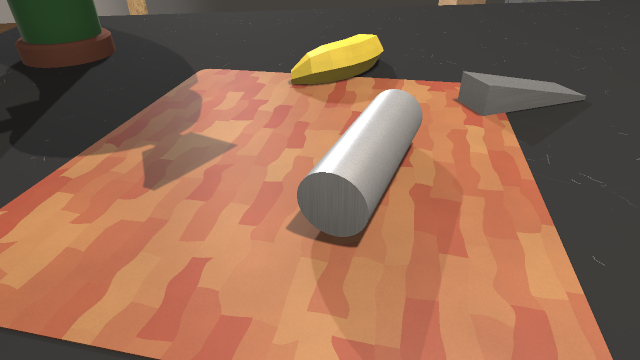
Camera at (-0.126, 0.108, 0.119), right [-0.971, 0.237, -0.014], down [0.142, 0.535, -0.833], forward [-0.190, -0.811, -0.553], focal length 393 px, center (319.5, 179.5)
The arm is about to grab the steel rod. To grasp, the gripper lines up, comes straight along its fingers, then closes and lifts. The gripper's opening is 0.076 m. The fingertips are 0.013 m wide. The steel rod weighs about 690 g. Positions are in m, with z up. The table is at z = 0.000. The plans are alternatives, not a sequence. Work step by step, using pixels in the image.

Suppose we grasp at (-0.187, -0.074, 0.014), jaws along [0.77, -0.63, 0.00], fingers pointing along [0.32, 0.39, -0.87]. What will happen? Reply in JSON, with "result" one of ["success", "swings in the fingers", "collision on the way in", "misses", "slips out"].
Open fingertips: (290, 133) and (418, 160)
Their height above the table: 0.014 m
Way in: clear.
The fingers overlap it by 0.025 m from their tips.
Width at the pads: 0.033 m
Once gripped, the pads press on it head-on.
Weight: about 690 g
Center of mass: (369, 152)
The pads can hold that.
Answer: {"result": "success"}

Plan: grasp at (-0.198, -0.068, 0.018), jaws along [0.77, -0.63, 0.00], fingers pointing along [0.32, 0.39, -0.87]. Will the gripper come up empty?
Open fingertips: (310, 129) and (445, 157)
Their height above the table: 0.018 m
Way in: clear.
The fingers overlap it by 0.021 m from their tips.
Width at the pads: 0.032 m
Once gripped, the pads press on it head-on.
Weight: about 690 g
Center of mass: (369, 152)
The pads can hold that.
Answer: No.
